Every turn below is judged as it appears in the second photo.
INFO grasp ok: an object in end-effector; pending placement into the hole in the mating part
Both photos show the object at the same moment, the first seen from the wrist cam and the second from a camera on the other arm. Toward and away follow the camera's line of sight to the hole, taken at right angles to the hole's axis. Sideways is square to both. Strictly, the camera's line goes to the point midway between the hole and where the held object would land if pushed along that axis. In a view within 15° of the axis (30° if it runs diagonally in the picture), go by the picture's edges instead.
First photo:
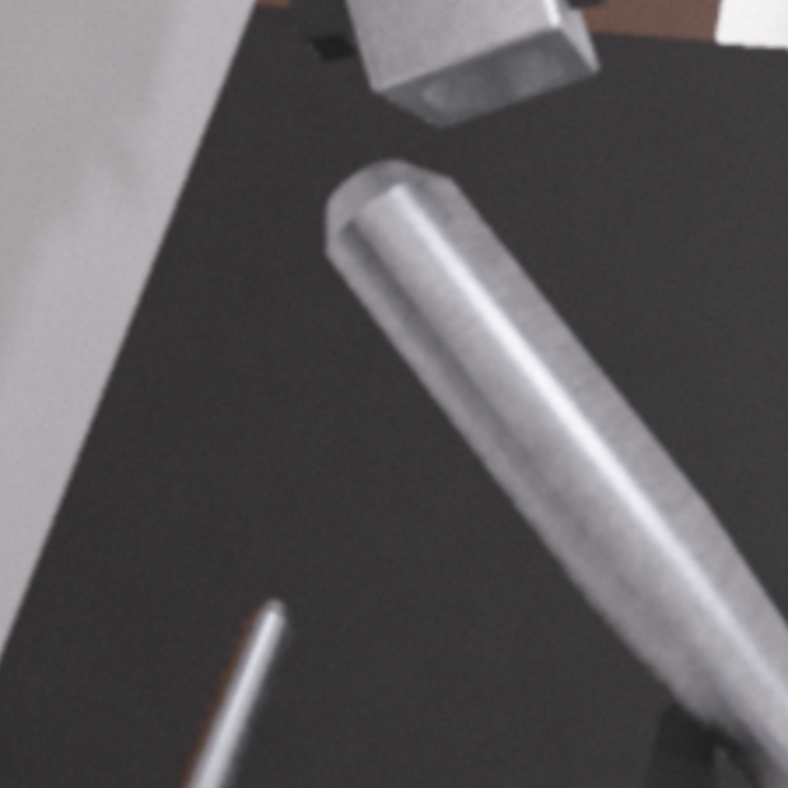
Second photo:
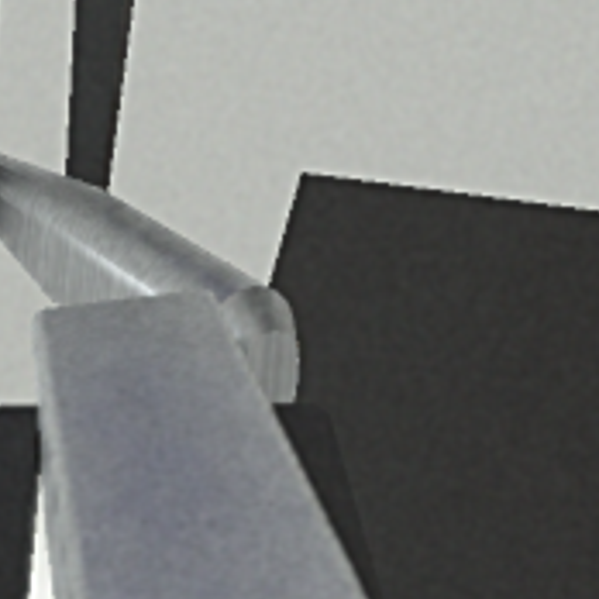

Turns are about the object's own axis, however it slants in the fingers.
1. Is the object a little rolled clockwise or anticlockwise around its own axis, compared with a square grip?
clockwise
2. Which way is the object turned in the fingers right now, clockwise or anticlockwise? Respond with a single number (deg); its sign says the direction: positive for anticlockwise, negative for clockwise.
-10.7
